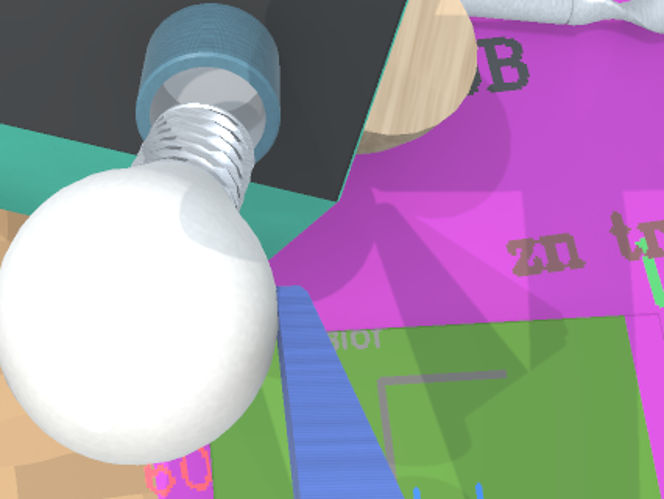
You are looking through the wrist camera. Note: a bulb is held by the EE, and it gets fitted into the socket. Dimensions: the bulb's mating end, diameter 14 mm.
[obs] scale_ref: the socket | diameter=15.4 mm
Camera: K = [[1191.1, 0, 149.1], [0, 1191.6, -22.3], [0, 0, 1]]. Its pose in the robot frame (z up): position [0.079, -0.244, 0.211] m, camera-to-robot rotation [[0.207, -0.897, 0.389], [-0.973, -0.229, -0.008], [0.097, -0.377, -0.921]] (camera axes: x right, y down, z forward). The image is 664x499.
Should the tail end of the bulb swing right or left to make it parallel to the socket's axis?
right
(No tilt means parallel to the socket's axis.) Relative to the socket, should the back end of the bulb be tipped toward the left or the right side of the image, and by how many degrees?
Toward the right side, 9.7 degrees
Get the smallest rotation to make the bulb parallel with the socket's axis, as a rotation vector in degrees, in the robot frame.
[6, 3, 7]
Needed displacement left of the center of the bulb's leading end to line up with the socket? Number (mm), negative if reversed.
-0.3
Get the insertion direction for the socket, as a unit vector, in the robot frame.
[0.74, 0.00, -0.67]
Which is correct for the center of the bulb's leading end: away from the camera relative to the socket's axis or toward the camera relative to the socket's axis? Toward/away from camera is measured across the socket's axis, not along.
toward
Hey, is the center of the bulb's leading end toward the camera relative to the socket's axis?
yes
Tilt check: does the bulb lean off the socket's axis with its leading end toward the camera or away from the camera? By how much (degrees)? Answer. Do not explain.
toward, 1.4°
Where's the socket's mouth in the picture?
(207, 117)
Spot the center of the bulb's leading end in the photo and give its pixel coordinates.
(202, 147)
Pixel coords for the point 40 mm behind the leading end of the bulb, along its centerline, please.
(111, 371)
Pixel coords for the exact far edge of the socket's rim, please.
(203, 166)
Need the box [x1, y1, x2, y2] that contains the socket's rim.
[149, 67, 265, 166]
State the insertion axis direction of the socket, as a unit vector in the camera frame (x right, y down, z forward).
[0.09, -0.41, 0.91]
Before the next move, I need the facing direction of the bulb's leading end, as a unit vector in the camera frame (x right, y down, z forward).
[0.26, -0.41, 0.87]
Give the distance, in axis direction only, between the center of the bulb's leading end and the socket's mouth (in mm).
8.6 mm
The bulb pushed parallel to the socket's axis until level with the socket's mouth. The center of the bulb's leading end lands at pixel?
(205, 111)
